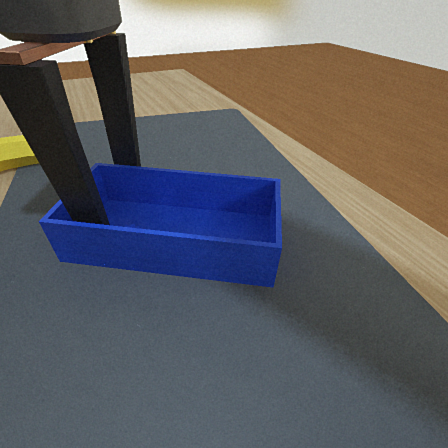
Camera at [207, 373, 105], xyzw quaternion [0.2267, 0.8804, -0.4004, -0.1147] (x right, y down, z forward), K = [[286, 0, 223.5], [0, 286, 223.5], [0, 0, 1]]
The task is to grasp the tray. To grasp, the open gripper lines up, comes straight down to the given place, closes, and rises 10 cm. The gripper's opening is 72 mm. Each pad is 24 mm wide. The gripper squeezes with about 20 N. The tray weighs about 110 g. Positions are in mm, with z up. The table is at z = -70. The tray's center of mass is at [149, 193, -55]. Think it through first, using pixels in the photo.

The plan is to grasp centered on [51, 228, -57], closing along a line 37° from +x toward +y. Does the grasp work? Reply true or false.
Open fingertips: [281, 240] and [300, 194]
Their height above the table: 13 mm
Way in: a finger hits the tray at [275, 209].
Answer: false
